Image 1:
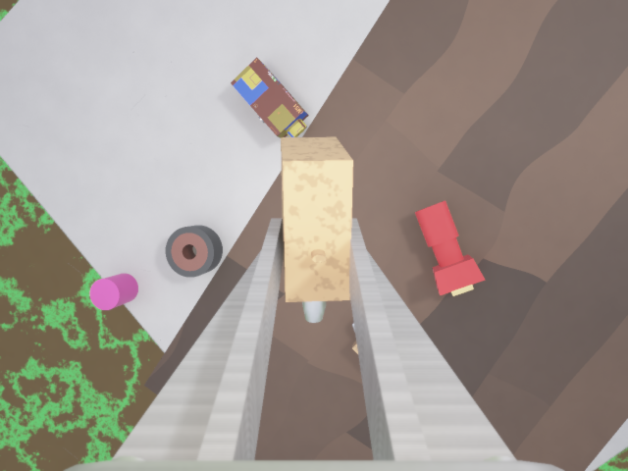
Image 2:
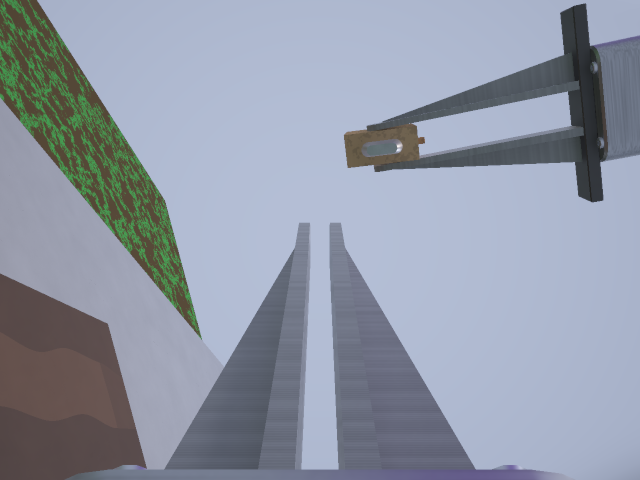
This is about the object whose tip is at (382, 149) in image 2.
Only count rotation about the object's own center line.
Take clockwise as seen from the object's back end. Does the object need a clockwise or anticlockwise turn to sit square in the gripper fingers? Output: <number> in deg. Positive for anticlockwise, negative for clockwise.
-4.2
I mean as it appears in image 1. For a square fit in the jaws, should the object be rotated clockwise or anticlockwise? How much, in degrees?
4.2° clockwise
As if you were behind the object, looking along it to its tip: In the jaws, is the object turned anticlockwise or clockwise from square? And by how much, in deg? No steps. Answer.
4.2° anticlockwise
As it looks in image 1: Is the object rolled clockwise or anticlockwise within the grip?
anticlockwise
